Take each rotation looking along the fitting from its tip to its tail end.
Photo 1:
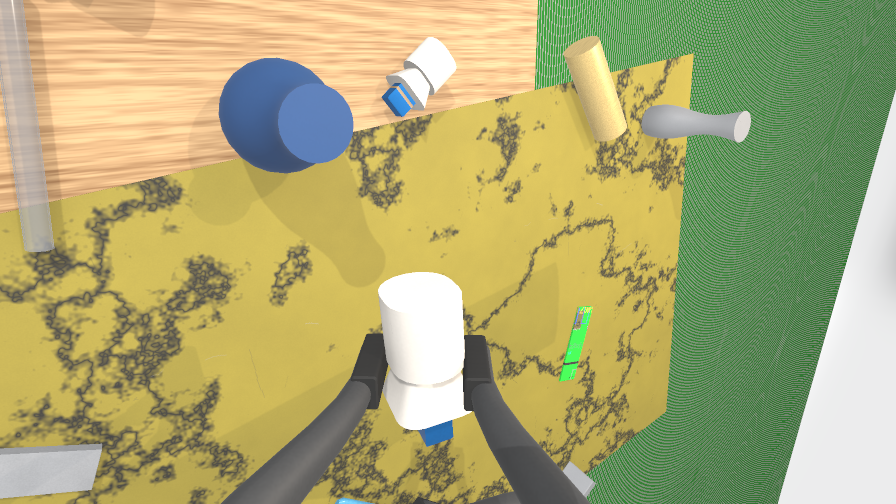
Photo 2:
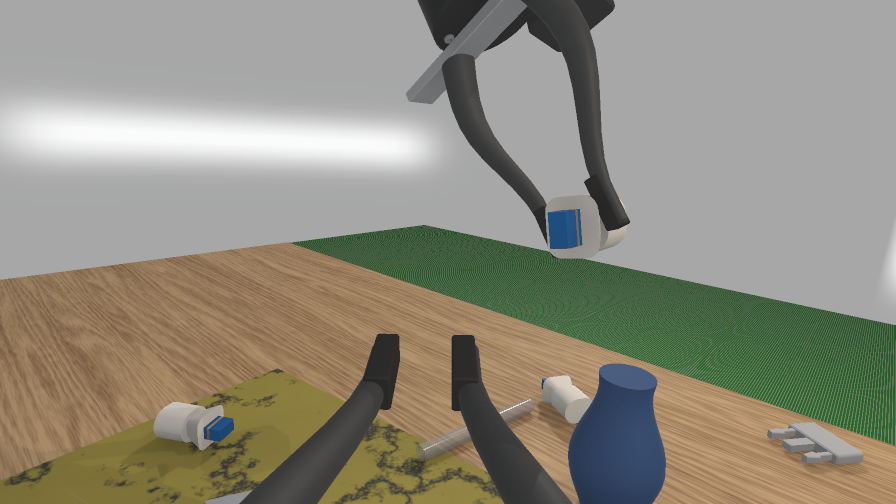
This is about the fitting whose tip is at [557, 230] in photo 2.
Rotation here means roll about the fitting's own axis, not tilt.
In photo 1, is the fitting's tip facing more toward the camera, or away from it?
Away
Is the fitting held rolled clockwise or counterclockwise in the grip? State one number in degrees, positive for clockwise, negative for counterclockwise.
23
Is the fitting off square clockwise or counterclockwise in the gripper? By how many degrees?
23 degrees clockwise
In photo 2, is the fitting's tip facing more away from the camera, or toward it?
Toward
